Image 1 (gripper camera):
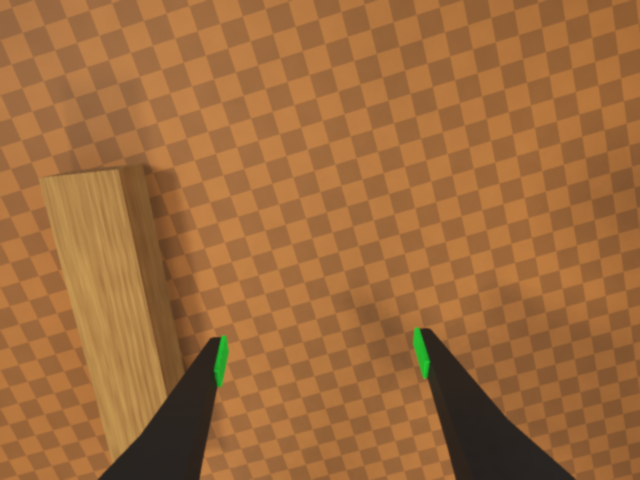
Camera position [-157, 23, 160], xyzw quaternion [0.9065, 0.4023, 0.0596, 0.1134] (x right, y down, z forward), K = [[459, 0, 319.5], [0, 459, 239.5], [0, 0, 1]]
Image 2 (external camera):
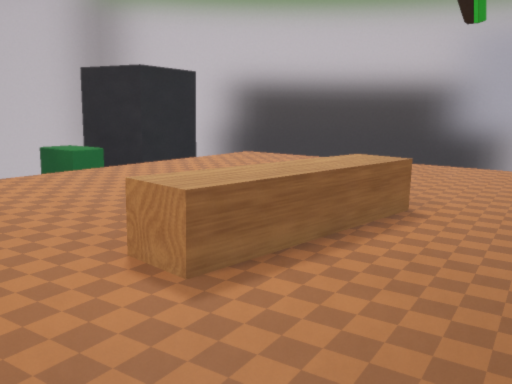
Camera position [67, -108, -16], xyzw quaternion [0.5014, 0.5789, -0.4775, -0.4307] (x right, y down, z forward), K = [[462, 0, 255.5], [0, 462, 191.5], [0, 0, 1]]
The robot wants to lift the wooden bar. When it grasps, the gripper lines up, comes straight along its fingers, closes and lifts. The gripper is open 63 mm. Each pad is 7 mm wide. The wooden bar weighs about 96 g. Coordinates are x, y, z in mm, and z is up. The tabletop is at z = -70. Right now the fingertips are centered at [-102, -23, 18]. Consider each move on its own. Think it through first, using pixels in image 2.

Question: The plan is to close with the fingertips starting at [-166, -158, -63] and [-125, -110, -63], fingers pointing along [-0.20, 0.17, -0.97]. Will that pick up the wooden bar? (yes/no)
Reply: Open fingertips: [215, 199] and [305, 222]
Their height above the table: 7 mm
Way in: a finger hits the wooden bar at [294, 175].
Answer: no

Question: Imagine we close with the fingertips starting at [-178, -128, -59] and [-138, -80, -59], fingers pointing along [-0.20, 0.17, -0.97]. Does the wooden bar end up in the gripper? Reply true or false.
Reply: Open fingertips: [274, 191] and [374, 211]
Their height above the table: 11 mm
Way in: clear.
The fingers overlap it by 20 mm from their tips.
Width at the pads: 35 mm
Once gripped, the pads press on it head-on.
Weight: about 96 g
Center of mass: [298, 197]
The pads can hold that.
Answer: true

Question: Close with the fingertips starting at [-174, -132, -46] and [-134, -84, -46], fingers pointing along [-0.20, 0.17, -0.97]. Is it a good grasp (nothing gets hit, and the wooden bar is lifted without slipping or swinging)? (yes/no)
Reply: Open fingertips: [266, 167] and [368, 182]
Their height above the table: 24 mm
Way in: clear.
The fingers overlap it by 6 mm from their tips.
Width at the pads: 34 mm
Once gripped, the pads press on it head-on.
Weight: about 96 g
Center of mass: [298, 197]
The pads can hold that.
Answer: yes

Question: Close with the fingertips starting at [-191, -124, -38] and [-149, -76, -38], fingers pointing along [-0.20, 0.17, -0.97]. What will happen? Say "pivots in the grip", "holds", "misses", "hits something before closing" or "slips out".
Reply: Open fingertips: [285, 149] and [383, 160]
Their height above the table: 32 mm
Way in: clear.
Between the pads: nothing. They close 2 mm short of it.
Answer: misses

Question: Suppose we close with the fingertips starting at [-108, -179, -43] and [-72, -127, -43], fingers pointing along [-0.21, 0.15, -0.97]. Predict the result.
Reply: Open fingertips: [132, 175] and [250, 196]
Their height above the table: 27 mm
Way in: clear.
The fingers overlap it by 3 mm from their tips.
Width at the pads: 34 mm
Once gripped, the pads press on it head-on.
Weight: about 96 g
Center of mass: [298, 197]
The pads can hold that.
Answer: It's held firmly, and lifts cleanly.
